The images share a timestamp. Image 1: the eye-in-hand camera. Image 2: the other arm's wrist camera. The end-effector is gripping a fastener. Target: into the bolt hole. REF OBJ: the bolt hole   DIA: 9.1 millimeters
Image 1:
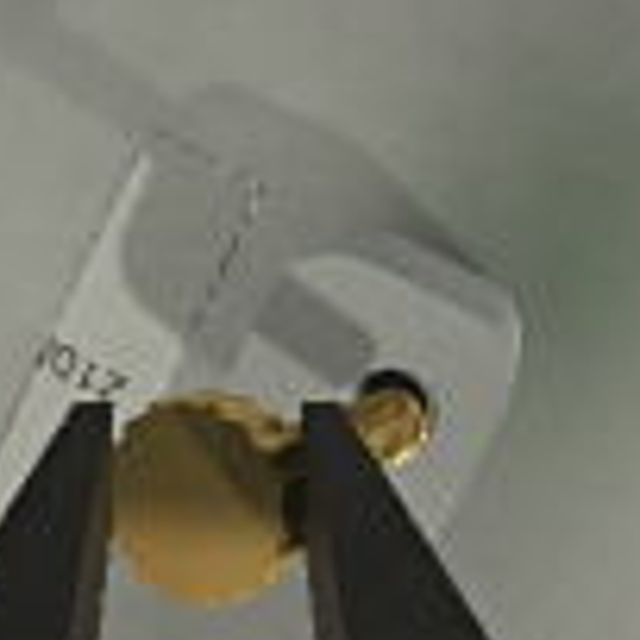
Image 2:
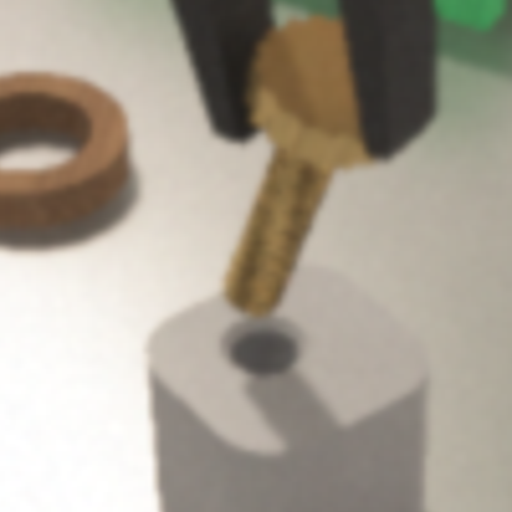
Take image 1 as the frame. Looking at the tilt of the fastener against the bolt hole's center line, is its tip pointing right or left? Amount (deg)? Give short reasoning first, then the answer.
Tip at (394, 424)
30 mm back along its center line: (257, 478)
If it were straight, that would be at (354, 498)
The difference has a component of 100.8 px left
At about 10.61 px/mm, that's 100.8 / 10.61 = 9.5 mm
Its rear end leans asin(9.5 / 30) = 18° that way, so its tip points right
Answer: 18 deg right
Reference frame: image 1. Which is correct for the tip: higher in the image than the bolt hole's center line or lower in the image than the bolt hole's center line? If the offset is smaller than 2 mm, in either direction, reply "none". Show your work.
Tip at (394, 424), bolt hole at (388, 408)
Gap along the axis ≈ 8.2 mm
Pushed straight in, it lands at (403, 408)
Its miss has a component of 1.2 px up in the image
Scale that way ≈ 8.41 px/mm
Offset = 1.2 / 8.41 = 0.1 mm
Answer: none
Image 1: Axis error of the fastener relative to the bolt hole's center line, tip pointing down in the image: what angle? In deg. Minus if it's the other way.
+2
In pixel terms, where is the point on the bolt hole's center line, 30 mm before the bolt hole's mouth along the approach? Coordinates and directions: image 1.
(349, 475)
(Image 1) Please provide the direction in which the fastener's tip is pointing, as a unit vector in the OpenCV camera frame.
[0.53, -0.09, 0.84]
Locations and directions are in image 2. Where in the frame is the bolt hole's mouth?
(264, 345)
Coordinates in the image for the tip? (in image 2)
(251, 293)
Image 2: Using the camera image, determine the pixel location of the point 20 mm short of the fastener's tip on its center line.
(290, 194)
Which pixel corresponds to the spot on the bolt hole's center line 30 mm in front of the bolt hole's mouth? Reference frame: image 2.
(260, 161)
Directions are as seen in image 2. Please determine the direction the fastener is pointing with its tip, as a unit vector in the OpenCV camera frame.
[-0.35, 0.58, 0.73]
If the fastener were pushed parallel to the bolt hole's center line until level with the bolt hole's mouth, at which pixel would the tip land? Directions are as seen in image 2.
(252, 341)
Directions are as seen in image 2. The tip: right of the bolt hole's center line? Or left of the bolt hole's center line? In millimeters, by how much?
1.5 mm left
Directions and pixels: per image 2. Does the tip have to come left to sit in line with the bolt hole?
no
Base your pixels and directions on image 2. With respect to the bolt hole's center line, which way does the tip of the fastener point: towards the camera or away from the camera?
away
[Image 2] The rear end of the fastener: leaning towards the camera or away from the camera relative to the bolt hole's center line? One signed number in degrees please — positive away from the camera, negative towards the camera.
-11
